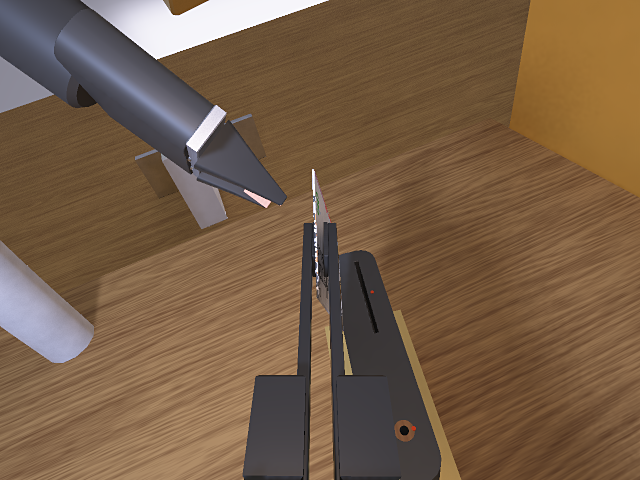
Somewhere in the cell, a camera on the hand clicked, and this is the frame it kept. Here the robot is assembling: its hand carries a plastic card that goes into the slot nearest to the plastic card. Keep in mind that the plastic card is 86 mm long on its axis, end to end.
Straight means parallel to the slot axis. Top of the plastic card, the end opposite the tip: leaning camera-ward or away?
Camera-ward
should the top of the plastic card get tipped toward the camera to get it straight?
no
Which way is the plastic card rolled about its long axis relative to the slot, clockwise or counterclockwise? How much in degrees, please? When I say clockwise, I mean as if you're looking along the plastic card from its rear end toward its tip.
clockwise, 10 deg
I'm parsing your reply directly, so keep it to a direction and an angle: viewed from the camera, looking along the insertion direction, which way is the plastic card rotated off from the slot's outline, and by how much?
clockwise 10°
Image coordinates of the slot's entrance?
(365, 293)
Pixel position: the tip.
(340, 285)
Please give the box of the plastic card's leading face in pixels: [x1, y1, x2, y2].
[336, 245, 343, 329]
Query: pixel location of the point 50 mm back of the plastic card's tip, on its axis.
(328, 258)
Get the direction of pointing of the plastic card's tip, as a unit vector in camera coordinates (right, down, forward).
[0.18, 0.37, 0.91]
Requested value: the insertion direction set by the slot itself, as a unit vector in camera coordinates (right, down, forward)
[0.21, 0.70, 0.69]
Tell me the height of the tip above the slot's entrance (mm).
13 mm
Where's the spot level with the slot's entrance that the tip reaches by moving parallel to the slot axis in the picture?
(343, 298)
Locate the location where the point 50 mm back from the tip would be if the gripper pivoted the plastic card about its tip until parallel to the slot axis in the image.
(324, 224)
